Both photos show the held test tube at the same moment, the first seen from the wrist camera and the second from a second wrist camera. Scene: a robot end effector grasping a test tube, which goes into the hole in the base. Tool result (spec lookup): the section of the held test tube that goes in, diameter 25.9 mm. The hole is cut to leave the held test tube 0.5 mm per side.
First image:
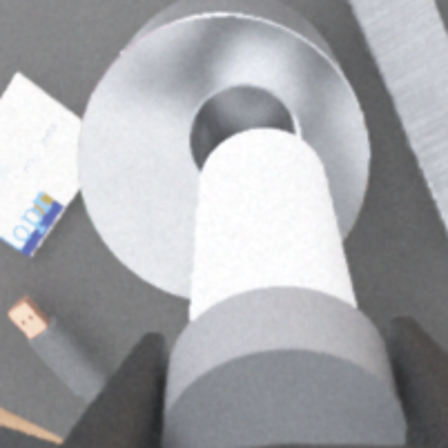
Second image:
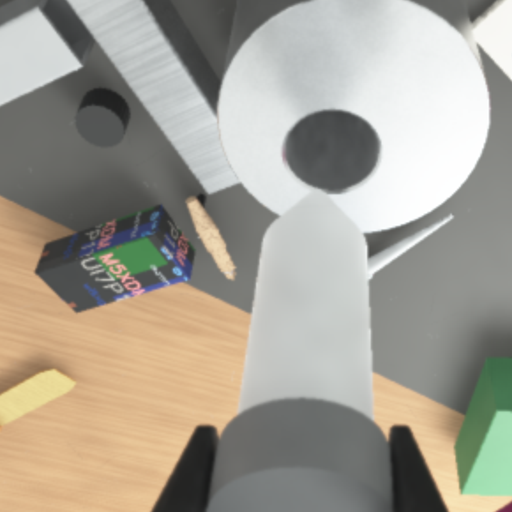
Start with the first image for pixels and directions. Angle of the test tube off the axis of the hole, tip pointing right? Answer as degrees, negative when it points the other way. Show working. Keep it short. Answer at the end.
Tip at [258, 146]
50 mm back along its center line: [267, 256]
If it were straight, that would be at [261, 226]
The difference has a component of 7.4 px right
At about 5.73 px/mm, that's 7.4 / 5.73 = 1.3 mm
Its rear end leans asin(1.3 / 50) = 1° that way, so its tip points left
Answer: -1

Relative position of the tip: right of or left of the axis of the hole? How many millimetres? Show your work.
Tip at [258, 146], hole at [242, 142]
Gap along the axis ≈ 16.4 mm
Pushed straight in, it lands at [258, 128]
Its miss has a component of 15.0 px right
Scale that way ≈ 4.05 px/mm
Offset = 15.0 / 4.05 = 3.7 mm
Answer: right, 3.7 mm

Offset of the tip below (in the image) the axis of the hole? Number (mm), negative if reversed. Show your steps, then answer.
Tip at [258, 146], hole at [242, 142]
Gap along the axis ≈ 16.4 mm
Pushed straight in, it lands at [258, 128]
Its miss has a component of 14.5 px up in the image
Scale that way ≈ 4.08 px/mm
Offset = 14.5 / 4.08 = 3.6 mm
Answer: -3.6

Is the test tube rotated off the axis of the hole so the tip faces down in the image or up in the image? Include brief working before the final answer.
Tip at [258, 146]
50 mm back along its center line: [267, 256]
If it were straight, that would be at [261, 226]
The difference has a component of 30.7 px down in the image
At about 5.37 px/mm, that's 30.7 / 5.37 = 5.7 mm
Its rear end leans asin(5.7 / 50) = 7° that way, so its tip points up in the image
Answer: up
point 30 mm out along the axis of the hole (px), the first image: [241, 180]
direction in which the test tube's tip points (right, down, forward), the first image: [0.02, -0.61, 0.79]
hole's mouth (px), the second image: [332, 154]
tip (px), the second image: [317, 200]
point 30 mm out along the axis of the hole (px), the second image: [332, 224]
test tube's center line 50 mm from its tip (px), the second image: [310, 325]
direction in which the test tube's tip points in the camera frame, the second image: [0.01, -0.69, 0.72]
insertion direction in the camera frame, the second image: [0.00, -0.77, 0.63]
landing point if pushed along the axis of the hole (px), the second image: [317, 163]

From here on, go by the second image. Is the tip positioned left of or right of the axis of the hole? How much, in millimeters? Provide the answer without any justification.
left, 4.0 mm
